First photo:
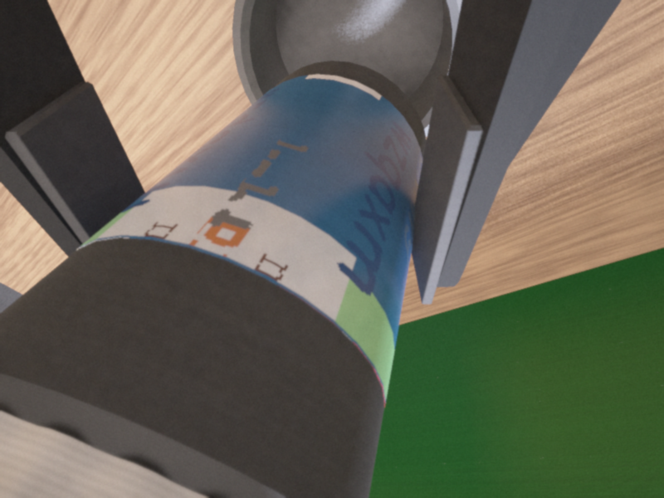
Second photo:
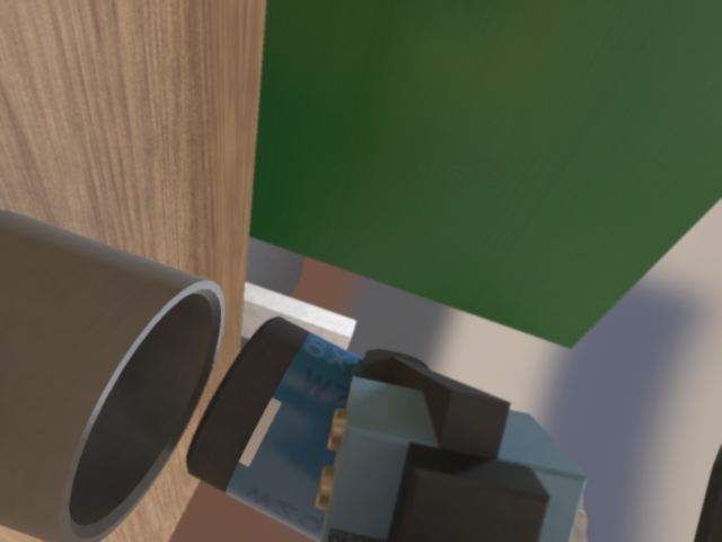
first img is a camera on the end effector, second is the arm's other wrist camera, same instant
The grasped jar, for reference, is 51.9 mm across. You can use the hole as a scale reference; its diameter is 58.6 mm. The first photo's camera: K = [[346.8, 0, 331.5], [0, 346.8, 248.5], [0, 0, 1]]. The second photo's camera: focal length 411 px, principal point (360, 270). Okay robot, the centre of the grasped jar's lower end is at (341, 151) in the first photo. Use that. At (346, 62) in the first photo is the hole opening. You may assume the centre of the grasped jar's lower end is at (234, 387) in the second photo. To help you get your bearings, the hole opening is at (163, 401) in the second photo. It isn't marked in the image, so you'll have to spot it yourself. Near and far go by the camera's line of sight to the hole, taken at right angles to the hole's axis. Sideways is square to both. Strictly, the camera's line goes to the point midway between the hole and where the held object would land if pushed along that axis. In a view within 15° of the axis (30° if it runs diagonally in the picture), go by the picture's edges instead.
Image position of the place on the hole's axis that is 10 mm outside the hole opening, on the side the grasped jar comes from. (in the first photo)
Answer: (342, 74)

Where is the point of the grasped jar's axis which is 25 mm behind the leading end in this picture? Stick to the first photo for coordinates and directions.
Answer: (316, 196)

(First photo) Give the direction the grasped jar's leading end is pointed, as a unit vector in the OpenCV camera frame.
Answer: [0.28, -0.65, 0.70]

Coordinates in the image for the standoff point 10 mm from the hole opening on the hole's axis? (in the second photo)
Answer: (199, 414)

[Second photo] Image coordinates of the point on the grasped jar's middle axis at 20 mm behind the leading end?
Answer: (290, 416)

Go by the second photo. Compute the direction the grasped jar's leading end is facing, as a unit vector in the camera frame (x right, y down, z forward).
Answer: [-0.89, -0.45, 0.02]

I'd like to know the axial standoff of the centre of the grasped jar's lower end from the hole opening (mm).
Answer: 11.6

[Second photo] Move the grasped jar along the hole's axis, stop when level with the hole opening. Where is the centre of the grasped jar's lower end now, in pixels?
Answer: (199, 375)

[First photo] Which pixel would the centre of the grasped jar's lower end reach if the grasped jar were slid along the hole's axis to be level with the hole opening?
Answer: (345, 134)

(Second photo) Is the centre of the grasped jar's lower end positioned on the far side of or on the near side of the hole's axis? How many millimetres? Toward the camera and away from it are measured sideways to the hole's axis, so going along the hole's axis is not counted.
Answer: 19.5 mm to the far side

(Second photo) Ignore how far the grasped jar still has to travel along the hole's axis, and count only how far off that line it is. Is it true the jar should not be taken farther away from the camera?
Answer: Yes

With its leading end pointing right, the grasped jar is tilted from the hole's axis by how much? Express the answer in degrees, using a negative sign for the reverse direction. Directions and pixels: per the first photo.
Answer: 8

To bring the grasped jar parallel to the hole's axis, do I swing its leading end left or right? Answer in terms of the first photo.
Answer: left
